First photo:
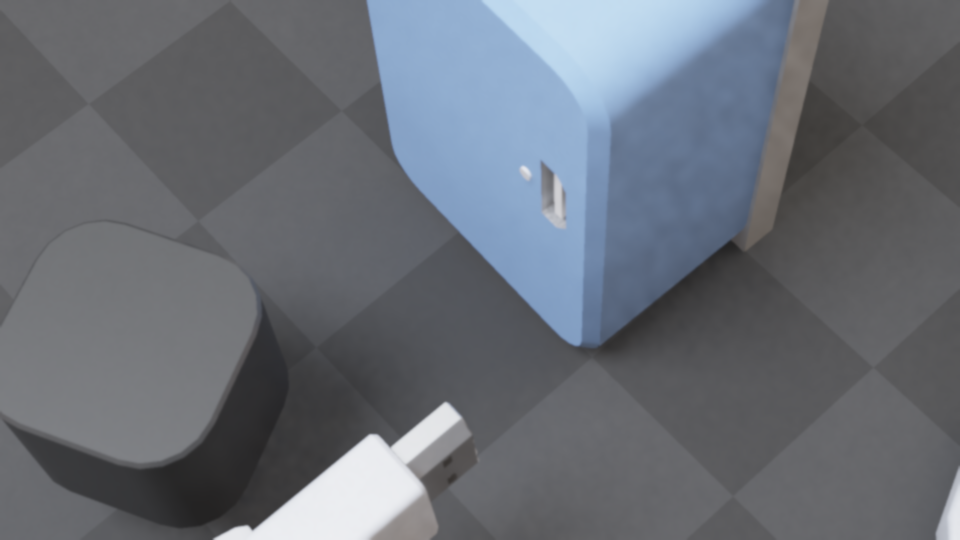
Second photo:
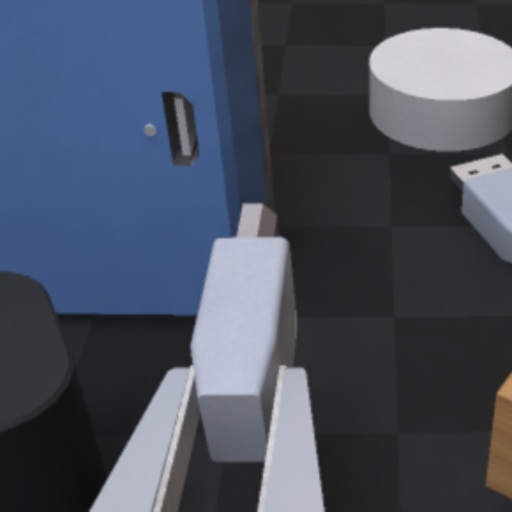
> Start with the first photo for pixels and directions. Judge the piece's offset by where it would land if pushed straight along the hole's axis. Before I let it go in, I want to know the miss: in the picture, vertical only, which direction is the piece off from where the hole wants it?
Down

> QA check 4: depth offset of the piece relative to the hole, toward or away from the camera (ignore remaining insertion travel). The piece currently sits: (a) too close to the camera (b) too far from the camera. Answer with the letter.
a
